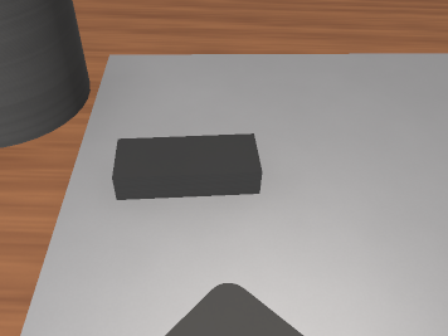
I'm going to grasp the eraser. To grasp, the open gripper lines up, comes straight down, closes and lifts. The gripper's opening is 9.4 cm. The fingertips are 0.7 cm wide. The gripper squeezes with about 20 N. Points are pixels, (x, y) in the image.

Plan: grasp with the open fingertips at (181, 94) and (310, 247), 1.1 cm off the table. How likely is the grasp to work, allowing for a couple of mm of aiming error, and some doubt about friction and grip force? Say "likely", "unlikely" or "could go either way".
could go either way
